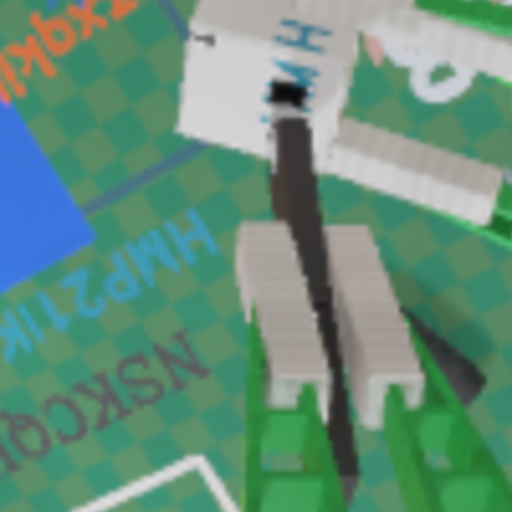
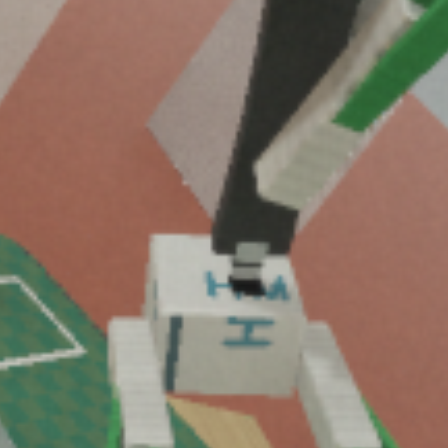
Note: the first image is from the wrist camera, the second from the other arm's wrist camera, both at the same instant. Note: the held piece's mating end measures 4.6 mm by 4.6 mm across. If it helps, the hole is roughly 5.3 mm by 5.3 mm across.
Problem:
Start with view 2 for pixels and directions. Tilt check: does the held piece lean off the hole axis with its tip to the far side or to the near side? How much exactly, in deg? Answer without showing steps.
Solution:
Far side, 19 degrees

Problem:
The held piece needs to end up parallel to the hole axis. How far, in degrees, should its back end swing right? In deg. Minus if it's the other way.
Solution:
-4
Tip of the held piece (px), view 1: (282, 109)
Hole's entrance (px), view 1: (287, 95)
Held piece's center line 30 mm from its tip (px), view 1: (304, 268)
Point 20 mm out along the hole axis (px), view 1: (253, 191)
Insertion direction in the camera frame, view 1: [0.31, -0.70, 0.64]
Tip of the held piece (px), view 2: (240, 275)
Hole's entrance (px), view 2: (246, 285)
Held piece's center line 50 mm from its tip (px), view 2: (303, 33)
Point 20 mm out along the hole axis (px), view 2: (263, 174)
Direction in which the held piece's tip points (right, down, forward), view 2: [-0.02, 0.61, 0.79]
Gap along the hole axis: 1.8 mm
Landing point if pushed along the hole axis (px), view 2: (239, 284)
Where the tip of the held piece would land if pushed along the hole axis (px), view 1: (285, 101)
